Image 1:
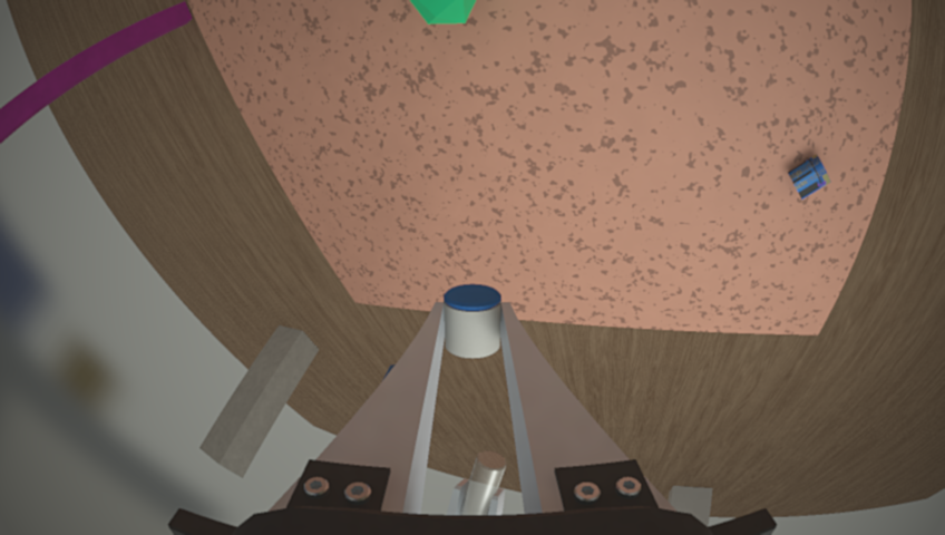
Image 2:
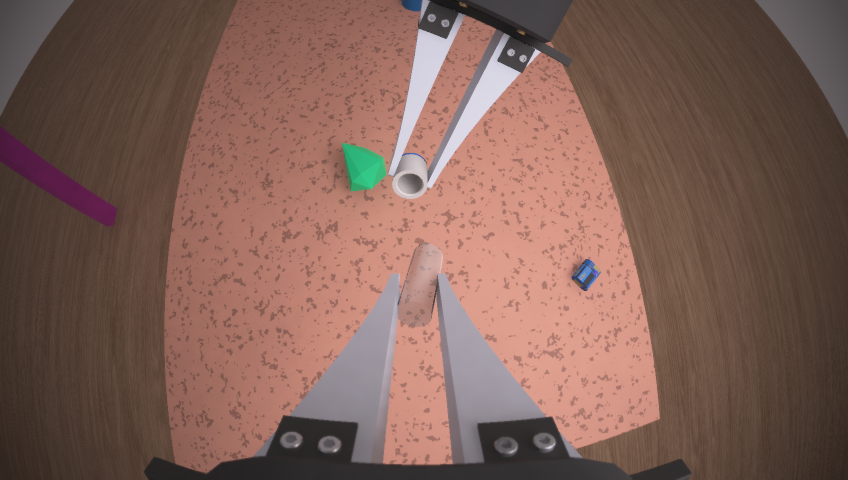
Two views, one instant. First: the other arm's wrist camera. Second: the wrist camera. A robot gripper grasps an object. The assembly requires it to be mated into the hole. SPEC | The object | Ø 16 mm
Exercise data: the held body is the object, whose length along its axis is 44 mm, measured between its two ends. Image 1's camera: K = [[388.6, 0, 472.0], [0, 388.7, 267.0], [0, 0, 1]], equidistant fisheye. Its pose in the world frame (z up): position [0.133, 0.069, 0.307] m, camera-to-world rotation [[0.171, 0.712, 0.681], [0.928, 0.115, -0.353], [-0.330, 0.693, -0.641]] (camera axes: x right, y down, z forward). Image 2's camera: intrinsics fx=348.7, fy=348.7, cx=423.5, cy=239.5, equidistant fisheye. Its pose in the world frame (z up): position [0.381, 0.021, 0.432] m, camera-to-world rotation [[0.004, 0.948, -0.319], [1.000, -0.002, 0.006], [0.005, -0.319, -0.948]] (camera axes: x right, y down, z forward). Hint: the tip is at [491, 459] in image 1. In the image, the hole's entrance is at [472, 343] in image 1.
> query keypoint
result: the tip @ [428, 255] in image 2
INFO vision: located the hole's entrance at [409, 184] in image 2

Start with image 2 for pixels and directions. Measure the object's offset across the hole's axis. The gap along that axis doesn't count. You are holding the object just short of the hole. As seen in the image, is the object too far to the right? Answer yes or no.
Yes

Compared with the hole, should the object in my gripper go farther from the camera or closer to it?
It should go farther from the camera.

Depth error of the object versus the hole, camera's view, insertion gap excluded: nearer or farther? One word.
nearer

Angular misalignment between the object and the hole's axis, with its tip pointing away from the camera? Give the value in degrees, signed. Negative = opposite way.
10

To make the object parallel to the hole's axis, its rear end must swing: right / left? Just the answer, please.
right
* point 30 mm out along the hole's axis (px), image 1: [472, 398]
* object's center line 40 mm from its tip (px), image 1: [474, 509]
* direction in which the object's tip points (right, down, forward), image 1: [0.21, -0.96, -0.20]
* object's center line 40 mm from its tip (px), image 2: [415, 307]
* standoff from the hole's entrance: 66.8 mm
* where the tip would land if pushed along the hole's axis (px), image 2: [426, 182]
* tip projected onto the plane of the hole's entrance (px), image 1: [495, 350]
